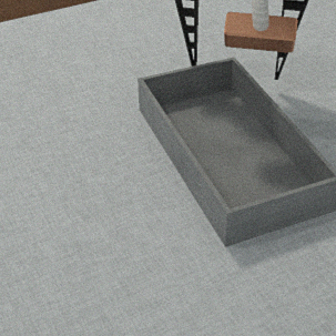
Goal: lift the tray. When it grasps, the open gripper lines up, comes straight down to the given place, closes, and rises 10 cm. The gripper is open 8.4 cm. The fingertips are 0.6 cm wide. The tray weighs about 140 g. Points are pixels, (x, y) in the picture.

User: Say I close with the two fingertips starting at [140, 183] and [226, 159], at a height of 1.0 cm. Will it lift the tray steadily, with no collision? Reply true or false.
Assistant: true
